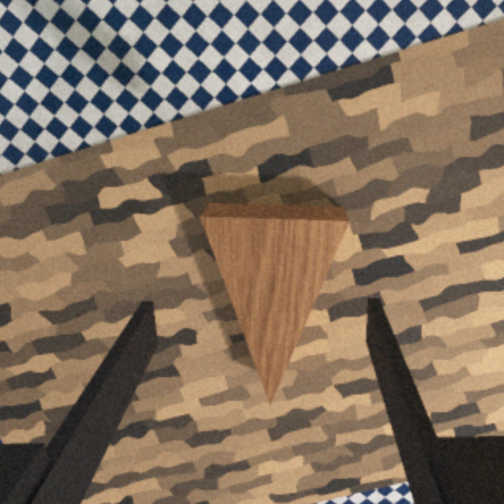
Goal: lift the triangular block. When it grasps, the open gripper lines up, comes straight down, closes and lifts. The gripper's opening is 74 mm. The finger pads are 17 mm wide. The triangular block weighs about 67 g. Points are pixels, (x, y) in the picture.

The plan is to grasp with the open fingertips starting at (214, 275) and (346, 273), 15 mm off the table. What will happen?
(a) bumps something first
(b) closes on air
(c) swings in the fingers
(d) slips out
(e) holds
e
